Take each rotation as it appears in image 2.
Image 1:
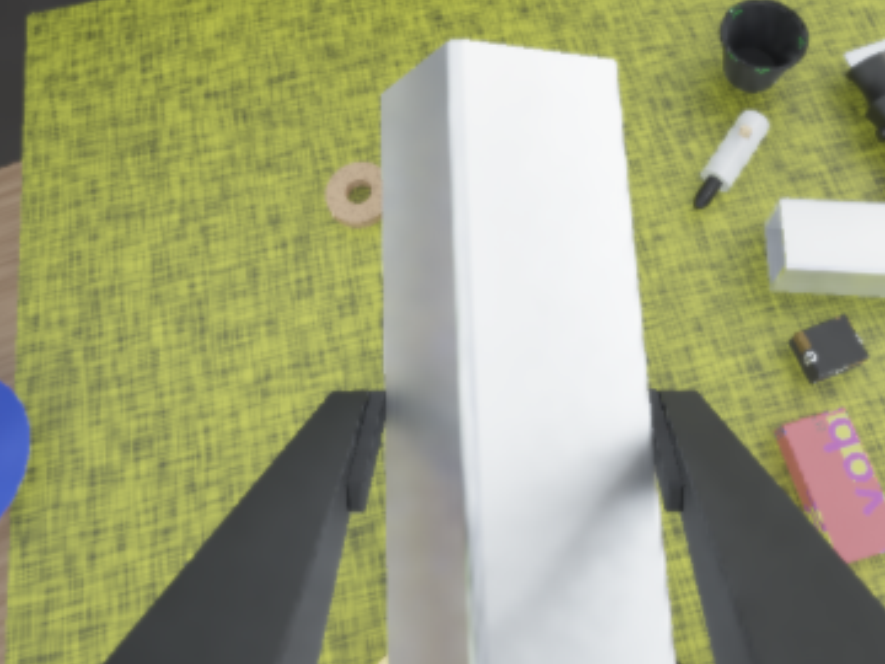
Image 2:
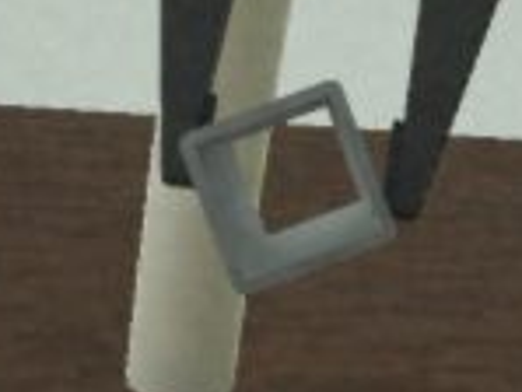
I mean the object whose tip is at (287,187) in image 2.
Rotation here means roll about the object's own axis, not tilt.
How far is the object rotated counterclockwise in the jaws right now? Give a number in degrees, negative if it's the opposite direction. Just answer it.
29
